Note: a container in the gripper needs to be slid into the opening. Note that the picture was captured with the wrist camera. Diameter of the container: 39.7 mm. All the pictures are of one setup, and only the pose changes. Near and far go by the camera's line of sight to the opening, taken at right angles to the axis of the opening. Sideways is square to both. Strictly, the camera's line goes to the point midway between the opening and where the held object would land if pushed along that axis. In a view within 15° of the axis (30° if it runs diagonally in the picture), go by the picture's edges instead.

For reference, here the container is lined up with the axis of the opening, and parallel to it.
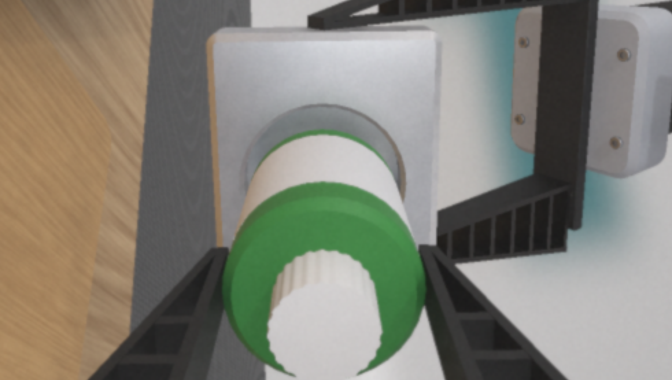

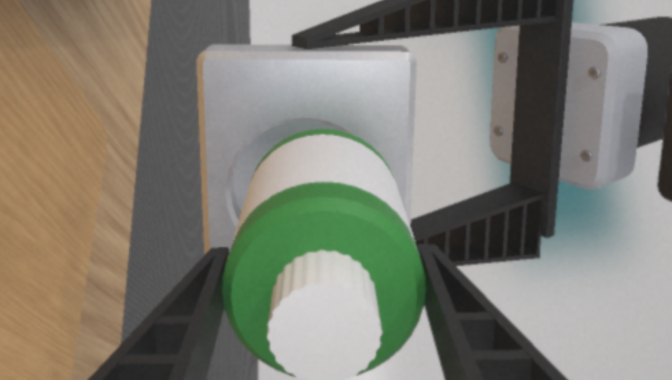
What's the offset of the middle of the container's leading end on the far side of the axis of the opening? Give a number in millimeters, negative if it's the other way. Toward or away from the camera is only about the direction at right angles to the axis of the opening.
-7.3
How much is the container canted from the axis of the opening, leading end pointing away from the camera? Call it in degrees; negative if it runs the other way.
0
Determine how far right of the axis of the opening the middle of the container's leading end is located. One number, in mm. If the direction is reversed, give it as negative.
+5.5
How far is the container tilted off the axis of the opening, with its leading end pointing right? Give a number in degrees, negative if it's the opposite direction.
0
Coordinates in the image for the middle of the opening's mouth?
(303,193)
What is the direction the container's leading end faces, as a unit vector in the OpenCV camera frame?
[0.00, -0.23, 0.97]

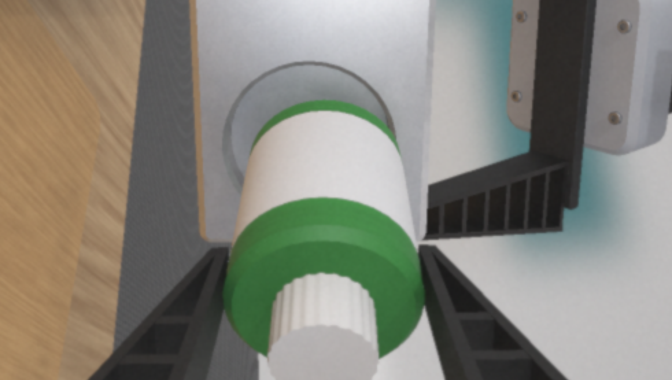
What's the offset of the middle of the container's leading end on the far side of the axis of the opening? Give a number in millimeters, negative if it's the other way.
+1.9
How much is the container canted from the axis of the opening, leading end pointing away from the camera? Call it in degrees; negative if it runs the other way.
-16
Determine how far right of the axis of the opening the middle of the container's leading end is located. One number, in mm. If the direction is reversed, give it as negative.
+4.3
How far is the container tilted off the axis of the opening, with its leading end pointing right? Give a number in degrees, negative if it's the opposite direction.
+1
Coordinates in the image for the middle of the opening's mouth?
(309,147)
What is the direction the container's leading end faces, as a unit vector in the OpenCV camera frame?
[0.01, -0.49, 0.87]

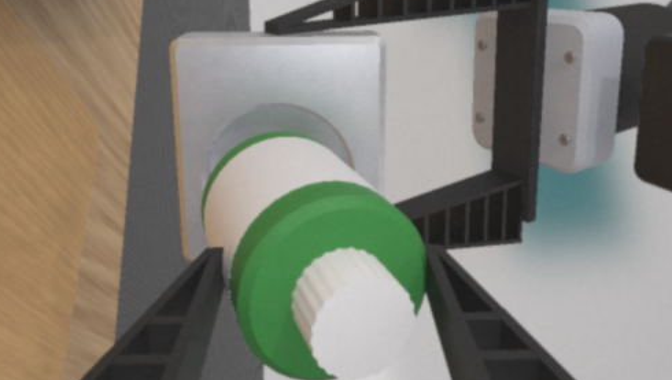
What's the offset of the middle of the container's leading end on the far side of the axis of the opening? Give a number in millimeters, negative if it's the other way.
-3.3
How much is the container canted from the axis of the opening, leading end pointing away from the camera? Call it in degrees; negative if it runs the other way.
+4
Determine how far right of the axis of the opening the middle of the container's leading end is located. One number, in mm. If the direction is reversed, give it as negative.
+0.3
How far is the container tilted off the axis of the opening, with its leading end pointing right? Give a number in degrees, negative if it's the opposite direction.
-18
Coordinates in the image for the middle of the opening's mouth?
(278,177)
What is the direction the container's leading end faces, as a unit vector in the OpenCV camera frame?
[-0.32, -0.22, 0.92]

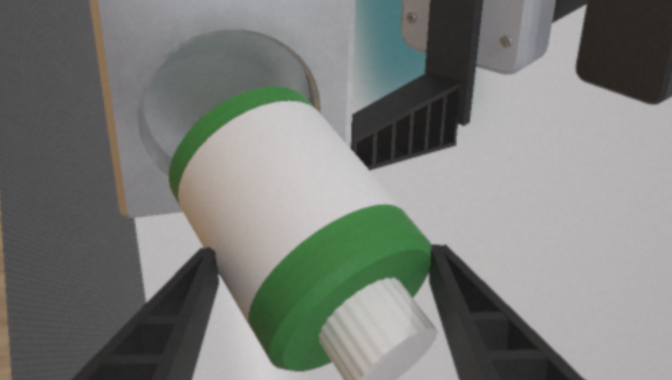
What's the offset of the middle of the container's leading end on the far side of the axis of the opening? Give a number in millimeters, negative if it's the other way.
+2.4
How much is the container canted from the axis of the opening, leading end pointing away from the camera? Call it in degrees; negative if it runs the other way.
-22
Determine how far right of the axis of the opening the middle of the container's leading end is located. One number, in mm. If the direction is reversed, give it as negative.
+0.6
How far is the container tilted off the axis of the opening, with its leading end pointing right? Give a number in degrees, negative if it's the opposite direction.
-17
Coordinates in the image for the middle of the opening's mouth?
(231,116)
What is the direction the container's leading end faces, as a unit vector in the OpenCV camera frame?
[-0.54, -0.61, 0.58]

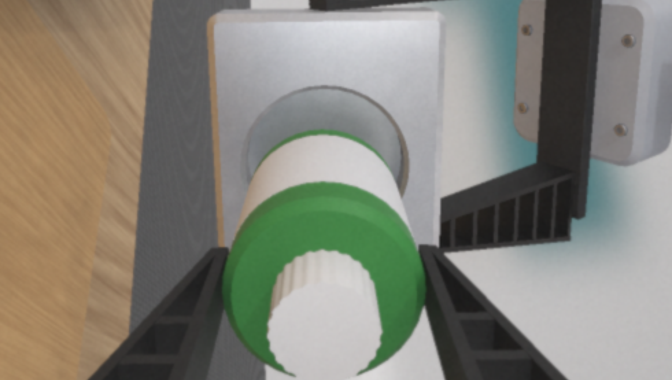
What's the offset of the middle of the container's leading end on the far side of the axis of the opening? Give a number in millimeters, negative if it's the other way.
+5.4
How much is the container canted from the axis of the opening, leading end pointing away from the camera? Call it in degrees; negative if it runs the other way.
0
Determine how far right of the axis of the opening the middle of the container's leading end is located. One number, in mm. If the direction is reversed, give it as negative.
-0.7
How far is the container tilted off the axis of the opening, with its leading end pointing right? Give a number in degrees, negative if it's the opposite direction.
0
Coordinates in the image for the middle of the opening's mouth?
(324,168)
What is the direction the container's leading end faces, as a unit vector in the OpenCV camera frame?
[0.00, -0.23, 0.97]

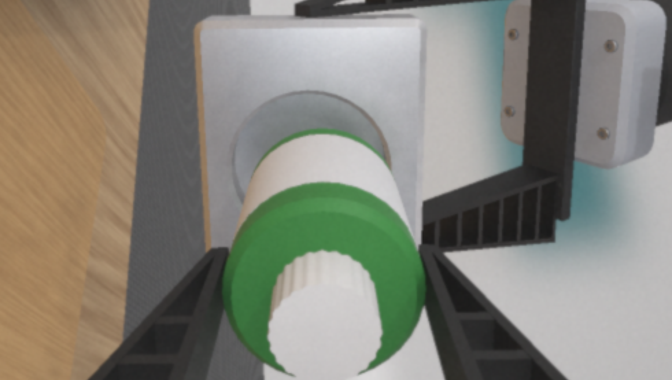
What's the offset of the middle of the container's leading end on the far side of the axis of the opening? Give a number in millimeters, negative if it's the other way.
+2.8
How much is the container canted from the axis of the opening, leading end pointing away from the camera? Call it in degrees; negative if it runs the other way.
0
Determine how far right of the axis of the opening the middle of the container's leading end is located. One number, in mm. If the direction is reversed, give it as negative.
+3.8
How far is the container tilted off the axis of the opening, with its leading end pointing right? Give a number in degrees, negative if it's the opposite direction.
0
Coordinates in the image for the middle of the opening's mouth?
(309,171)
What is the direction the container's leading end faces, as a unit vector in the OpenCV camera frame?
[-0.01, -0.24, 0.97]

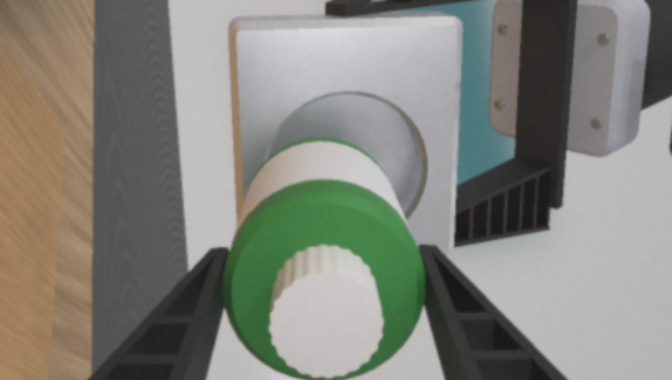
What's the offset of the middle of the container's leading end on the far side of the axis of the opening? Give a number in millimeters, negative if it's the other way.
+2.6
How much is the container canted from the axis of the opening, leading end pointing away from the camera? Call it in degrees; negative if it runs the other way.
+6
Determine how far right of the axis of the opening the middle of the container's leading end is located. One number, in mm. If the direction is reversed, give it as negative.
-10.3
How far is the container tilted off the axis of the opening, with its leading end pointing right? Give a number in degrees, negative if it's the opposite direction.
+5
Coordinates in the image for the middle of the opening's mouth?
(346,173)
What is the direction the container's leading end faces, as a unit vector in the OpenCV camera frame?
[-0.02, -0.17, 0.99]
